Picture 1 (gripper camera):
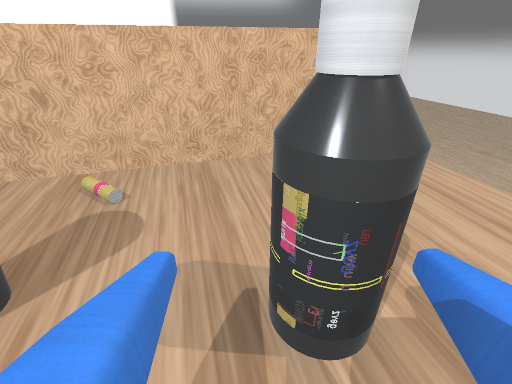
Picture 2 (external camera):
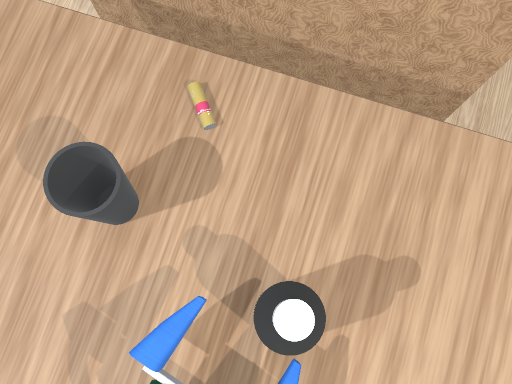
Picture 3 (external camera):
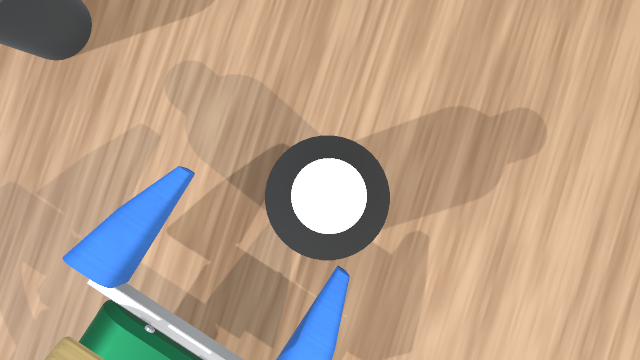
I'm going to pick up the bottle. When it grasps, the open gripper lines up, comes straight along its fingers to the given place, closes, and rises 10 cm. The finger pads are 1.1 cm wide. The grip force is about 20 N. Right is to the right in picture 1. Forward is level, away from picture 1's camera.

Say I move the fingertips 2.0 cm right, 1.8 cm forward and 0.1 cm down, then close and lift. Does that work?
Yes.

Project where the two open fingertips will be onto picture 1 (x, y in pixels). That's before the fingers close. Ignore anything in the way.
[234, 234] and [438, 232]

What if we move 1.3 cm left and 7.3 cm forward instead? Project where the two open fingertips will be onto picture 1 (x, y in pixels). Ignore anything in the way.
[185, 176] and [329, 175]

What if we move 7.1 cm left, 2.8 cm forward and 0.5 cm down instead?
[40, 228] and [228, 226]

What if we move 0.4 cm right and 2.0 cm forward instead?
[198, 229] and [400, 227]

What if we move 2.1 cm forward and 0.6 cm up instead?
[187, 215] and [392, 214]
